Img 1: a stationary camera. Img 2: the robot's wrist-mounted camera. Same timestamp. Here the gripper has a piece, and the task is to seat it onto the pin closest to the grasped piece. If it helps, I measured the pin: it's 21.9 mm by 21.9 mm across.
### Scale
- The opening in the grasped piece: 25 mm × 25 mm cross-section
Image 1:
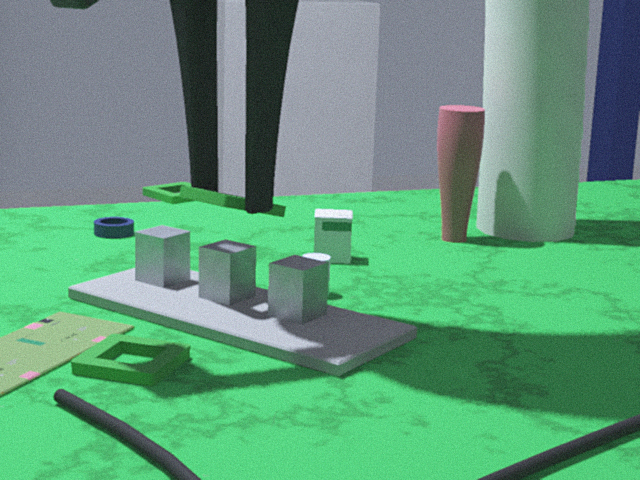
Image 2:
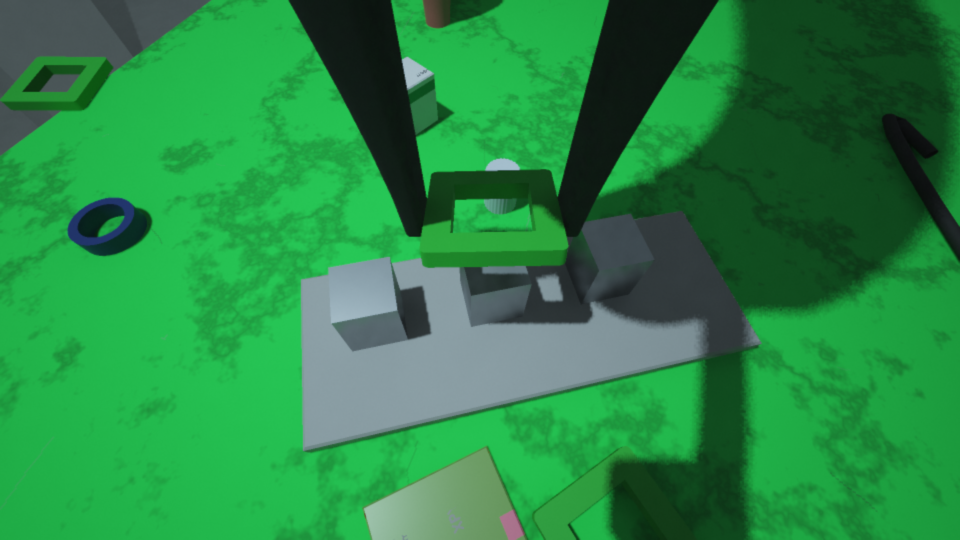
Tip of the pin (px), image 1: (227, 246)
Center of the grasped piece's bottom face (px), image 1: (231, 207)
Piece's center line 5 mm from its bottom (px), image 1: (233, 198)
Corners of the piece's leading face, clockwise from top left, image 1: (177, 196), (237, 207), (285, 217), (224, 207)
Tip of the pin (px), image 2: (494, 263)
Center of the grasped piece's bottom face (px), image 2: (492, 221)
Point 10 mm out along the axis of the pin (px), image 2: (495, 248)
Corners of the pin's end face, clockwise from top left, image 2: (458, 244), (515, 234), (531, 284), (471, 295)
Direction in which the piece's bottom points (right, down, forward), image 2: [0.03, 0.70, 0.71]
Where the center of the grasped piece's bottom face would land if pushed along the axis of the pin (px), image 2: (489, 255)
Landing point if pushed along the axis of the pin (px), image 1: (231, 244)
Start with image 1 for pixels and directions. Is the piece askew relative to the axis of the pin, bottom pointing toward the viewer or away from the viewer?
Toward
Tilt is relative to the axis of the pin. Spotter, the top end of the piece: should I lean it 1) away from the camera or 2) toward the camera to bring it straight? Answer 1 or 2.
2
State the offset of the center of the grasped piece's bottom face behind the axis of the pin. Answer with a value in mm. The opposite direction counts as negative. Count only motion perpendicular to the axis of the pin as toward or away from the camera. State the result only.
+3.3
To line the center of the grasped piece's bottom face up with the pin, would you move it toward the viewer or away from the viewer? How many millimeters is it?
Toward, 3.3 mm
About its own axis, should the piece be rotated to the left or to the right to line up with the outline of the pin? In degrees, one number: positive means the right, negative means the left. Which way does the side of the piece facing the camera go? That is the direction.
+13.0
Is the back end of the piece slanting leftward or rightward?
It slants rightward.
